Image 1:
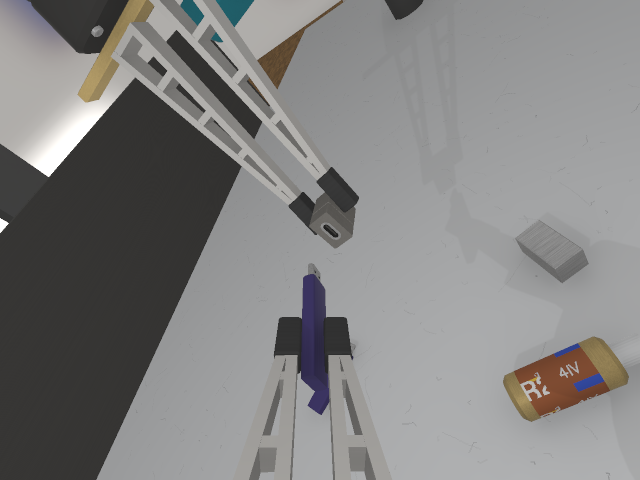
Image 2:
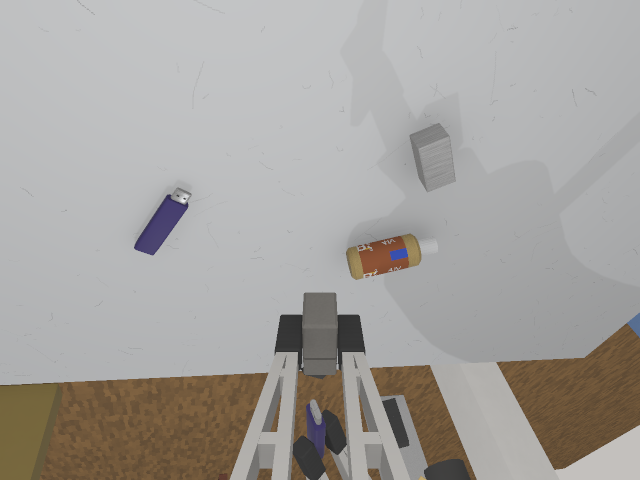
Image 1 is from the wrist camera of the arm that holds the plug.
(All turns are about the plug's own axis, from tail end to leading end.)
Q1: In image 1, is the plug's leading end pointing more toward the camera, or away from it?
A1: Away

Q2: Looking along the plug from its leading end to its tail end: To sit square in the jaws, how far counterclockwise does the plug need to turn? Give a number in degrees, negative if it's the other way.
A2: 25

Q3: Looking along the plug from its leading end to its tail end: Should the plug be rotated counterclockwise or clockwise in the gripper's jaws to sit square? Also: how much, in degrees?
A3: Counterclockwise, 25 degrees
